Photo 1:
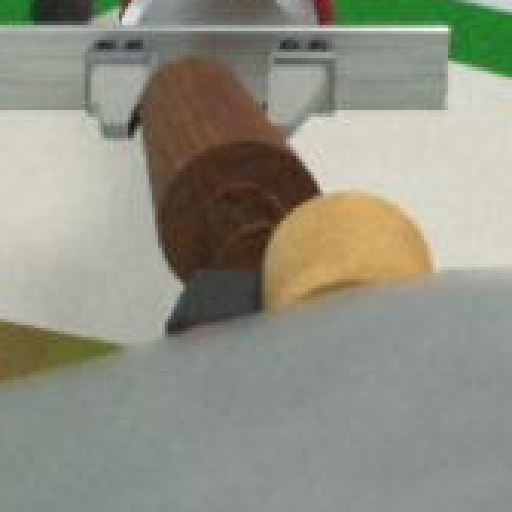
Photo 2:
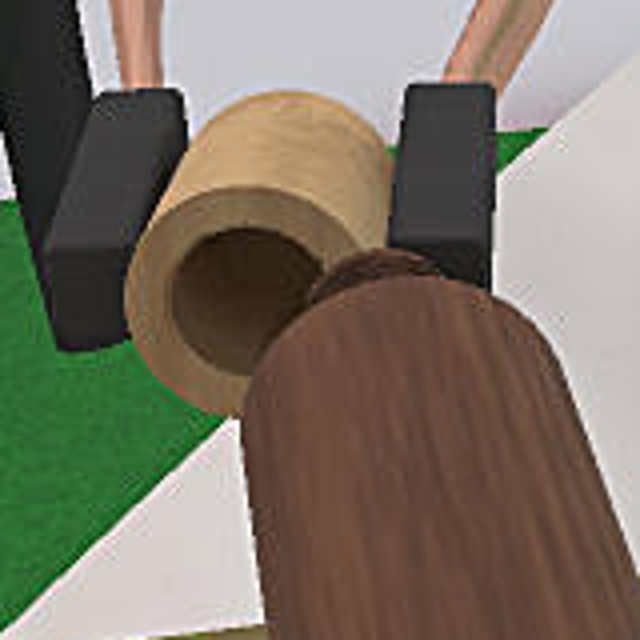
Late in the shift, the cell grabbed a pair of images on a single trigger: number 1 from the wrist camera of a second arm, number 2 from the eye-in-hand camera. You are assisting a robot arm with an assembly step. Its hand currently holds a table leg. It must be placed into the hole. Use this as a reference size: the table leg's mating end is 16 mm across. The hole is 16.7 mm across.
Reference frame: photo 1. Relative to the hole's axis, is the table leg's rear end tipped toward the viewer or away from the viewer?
Away
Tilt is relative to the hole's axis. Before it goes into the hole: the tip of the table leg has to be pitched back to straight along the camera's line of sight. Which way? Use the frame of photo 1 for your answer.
Away from the lens
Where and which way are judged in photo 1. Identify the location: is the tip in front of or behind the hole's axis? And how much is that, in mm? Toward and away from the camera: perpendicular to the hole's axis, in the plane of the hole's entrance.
0.6 mm behind
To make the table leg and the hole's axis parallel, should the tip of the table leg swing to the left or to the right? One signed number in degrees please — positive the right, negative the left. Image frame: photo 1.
-11
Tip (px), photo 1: (263, 271)
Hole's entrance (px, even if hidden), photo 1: (347, 271)
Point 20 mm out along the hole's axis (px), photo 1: (342, 223)
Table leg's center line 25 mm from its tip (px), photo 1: (241, 220)
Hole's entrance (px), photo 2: (250, 306)
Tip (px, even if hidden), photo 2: (378, 316)
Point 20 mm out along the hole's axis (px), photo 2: (220, 391)
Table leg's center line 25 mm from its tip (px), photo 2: (408, 436)
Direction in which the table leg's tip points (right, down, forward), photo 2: [-0.19, -0.56, 0.81]
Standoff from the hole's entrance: 1.5 mm
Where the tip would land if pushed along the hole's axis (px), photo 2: (380, 310)
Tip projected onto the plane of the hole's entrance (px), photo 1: (263, 275)
